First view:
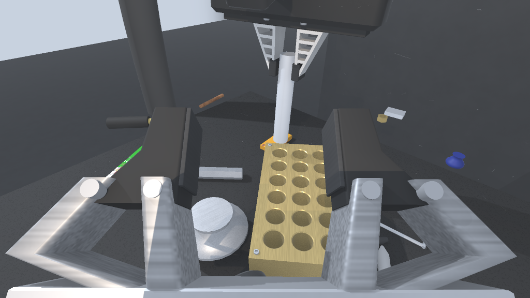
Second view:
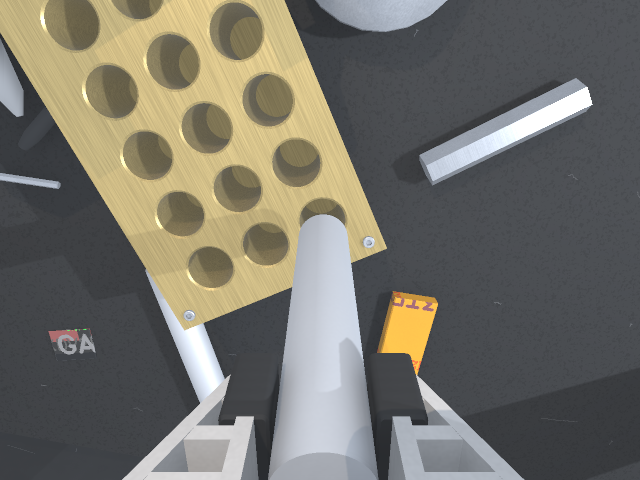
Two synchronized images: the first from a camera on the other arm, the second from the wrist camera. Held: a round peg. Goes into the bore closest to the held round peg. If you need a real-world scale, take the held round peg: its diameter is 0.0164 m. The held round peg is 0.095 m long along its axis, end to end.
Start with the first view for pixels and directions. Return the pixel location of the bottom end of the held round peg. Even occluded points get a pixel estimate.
(280,139)

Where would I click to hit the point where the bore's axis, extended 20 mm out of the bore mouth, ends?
(280,138)

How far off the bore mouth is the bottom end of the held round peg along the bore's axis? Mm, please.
19 mm

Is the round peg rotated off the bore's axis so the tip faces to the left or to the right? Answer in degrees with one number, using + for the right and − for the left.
-2

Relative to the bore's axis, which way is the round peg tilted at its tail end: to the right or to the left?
Right

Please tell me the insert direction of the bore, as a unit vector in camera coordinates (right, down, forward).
[0.00, 0.81, 0.59]

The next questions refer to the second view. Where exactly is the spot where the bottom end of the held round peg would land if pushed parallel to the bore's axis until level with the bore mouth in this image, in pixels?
(322,220)

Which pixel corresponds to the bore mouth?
(322,221)

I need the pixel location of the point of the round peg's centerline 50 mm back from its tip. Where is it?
(323,320)

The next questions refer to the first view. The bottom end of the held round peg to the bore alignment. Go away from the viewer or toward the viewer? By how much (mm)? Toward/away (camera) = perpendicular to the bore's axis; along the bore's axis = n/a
0 mm

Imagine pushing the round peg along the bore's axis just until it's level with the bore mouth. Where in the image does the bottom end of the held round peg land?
(279,153)

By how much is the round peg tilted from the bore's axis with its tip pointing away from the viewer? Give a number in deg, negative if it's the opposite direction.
-3

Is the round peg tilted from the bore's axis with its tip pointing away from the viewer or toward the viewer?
Toward

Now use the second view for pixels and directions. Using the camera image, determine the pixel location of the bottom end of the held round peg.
(323,237)

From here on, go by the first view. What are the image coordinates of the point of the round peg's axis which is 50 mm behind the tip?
(284,98)

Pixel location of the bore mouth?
(279,152)

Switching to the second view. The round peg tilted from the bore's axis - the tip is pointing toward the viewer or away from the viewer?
Toward

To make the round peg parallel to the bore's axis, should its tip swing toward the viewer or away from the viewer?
Away
